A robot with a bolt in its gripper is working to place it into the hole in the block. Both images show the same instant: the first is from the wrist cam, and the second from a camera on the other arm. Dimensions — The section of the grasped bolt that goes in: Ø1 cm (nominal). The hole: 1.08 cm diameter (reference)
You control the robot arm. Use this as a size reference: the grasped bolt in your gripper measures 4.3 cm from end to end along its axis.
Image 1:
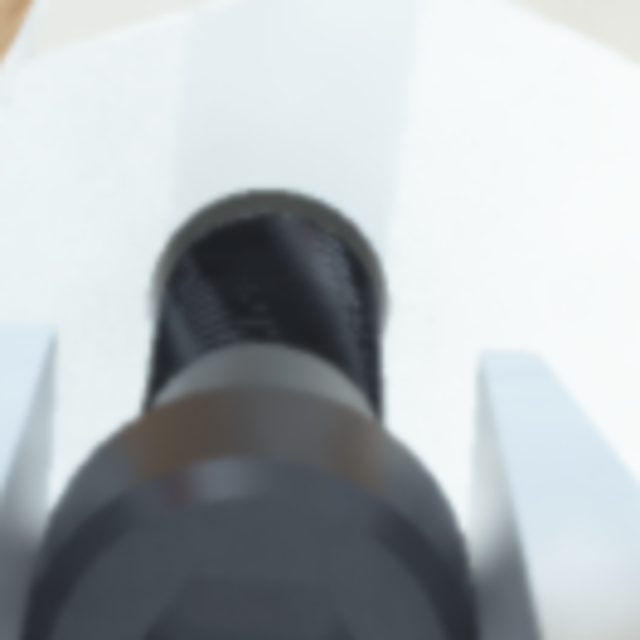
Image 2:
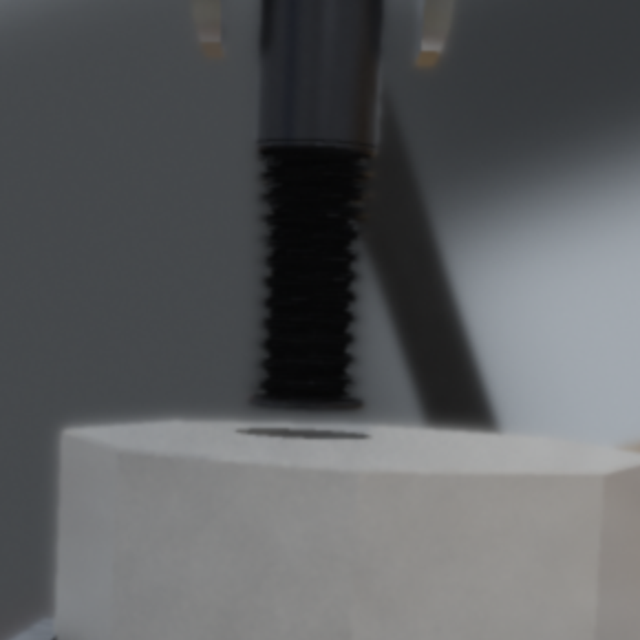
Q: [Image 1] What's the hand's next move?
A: It's lined up and straight, so guide it straight in.
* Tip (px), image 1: (268, 315)
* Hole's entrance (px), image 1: (268, 305)
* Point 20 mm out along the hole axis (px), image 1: (261, 450)
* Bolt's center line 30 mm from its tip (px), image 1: (255, 553)
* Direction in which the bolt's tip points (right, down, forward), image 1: [0.02, -0.21, 0.98]
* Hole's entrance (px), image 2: (303, 433)
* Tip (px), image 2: (304, 407)
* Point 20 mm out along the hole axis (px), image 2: (314, 176)
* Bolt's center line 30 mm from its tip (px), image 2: (321, 19)
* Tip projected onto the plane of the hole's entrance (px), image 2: (303, 433)
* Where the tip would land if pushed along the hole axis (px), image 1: (269, 302)
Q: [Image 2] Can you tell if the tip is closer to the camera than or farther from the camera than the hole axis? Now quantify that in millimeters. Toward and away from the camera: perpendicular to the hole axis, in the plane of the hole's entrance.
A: Farther, 0.1 mm
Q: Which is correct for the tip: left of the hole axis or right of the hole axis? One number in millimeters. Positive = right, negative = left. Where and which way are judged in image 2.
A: 0.0
